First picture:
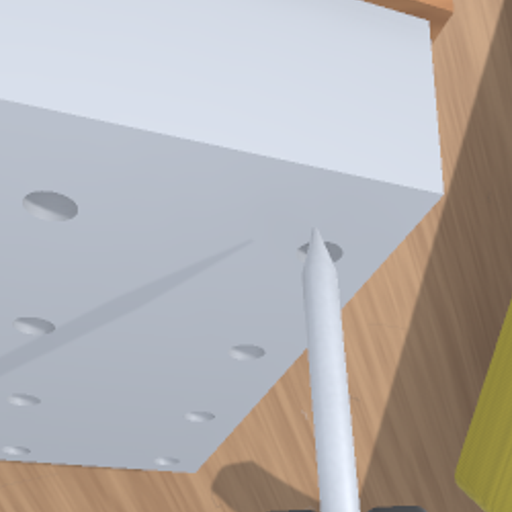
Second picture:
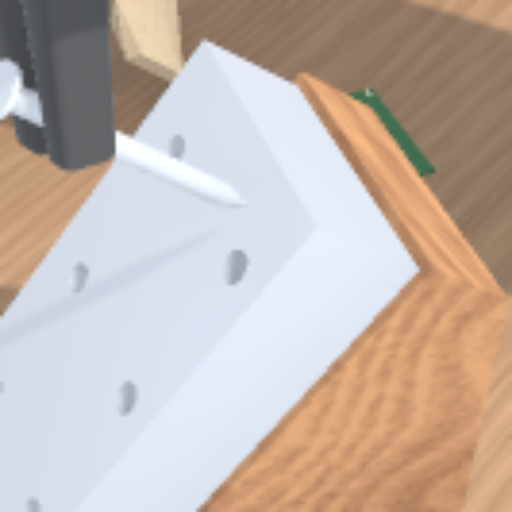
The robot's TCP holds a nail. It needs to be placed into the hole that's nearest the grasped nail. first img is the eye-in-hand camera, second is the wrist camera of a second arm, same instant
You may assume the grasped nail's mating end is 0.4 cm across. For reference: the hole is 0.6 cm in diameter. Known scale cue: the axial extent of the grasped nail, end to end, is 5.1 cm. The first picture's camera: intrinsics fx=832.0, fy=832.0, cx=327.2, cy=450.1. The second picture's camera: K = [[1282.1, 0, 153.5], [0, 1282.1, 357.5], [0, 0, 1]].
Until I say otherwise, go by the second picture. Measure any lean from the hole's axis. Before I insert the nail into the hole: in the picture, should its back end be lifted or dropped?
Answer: Dropped
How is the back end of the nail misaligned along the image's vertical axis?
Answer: Tilted up
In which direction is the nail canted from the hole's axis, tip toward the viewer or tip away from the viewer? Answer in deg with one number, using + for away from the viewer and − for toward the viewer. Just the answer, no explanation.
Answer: 2.9
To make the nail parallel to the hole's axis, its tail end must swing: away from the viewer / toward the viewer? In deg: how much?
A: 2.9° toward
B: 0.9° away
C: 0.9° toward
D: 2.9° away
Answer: D
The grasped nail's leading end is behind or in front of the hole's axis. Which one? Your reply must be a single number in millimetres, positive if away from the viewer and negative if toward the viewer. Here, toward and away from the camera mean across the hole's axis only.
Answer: -1
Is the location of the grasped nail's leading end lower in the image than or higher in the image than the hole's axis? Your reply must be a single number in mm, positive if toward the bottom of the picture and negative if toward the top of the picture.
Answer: -10
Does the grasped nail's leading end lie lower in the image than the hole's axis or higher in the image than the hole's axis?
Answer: higher
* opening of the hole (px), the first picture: x=319, y=253
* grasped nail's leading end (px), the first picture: x=315, y=229
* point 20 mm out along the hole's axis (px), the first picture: x=324, y=400
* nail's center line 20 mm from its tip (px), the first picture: x=329, y=388
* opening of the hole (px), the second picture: x=234, y=267
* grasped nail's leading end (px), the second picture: x=247, y=206
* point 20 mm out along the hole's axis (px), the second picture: x=141, y=232
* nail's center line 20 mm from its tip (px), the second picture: x=158, y=164
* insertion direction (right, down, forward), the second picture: [0.77, 0.23, 0.59]
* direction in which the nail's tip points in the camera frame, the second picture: [0.73, 0.24, 0.64]
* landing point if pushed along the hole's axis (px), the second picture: x=259, y=210
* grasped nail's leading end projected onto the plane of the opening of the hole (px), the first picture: x=314, y=209
